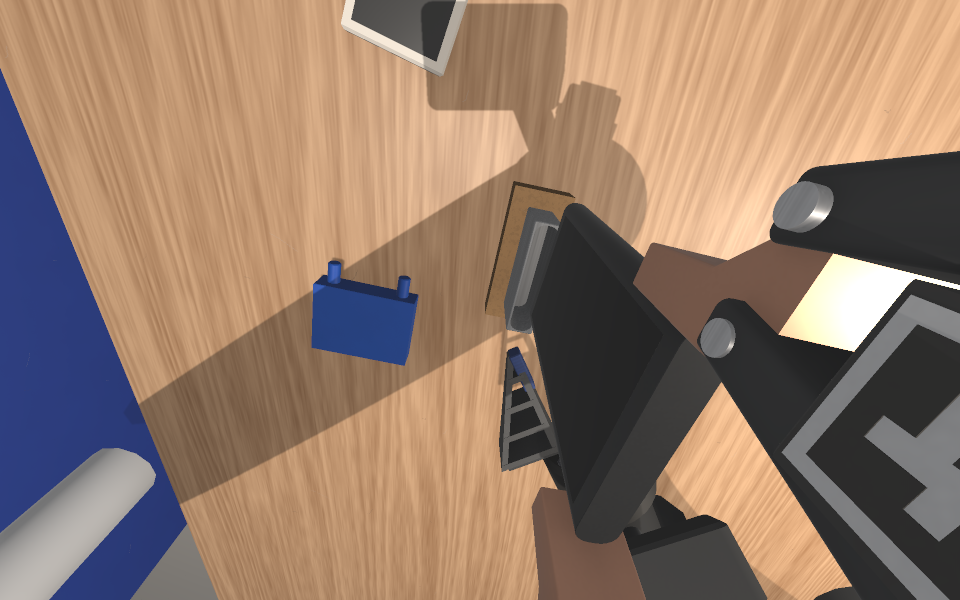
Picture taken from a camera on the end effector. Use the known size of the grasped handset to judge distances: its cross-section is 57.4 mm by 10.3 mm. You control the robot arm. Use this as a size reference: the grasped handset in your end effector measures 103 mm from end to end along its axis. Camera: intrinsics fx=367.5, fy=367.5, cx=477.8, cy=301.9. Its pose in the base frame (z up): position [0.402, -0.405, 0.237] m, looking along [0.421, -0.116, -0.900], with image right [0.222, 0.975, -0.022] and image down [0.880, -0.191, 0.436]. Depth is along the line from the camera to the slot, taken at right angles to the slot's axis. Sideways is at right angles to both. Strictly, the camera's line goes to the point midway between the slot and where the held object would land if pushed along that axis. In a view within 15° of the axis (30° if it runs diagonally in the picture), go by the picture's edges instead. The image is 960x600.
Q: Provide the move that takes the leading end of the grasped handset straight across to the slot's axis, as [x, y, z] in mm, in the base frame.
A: [13.8, -10.5, 0.0]
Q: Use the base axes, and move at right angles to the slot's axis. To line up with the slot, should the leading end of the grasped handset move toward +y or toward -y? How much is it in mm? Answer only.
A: 11 mm -y
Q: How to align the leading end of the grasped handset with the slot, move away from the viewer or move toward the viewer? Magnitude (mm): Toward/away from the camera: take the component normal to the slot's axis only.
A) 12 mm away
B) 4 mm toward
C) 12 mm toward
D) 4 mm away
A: A
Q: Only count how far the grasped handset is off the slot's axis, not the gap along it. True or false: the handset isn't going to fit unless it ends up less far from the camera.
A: False
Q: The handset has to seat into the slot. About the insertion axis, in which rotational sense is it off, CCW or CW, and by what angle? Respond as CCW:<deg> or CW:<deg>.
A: CW:2
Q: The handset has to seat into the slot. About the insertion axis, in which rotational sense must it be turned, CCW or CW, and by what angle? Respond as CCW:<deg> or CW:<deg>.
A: CCW:2
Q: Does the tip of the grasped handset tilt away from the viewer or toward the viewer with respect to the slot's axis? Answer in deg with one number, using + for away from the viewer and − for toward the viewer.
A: 0
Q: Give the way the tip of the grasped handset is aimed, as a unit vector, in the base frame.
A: [0.00, 0.01, -1.00]
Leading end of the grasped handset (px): (556, 267)
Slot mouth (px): (533, 281)
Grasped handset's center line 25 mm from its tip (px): (567, 290)
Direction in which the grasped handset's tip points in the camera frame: [0.03, -0.44, 0.90]
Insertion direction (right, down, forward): [0.02, -0.44, 0.90]
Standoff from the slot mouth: 21 mm
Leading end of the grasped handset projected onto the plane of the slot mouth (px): (549, 252)
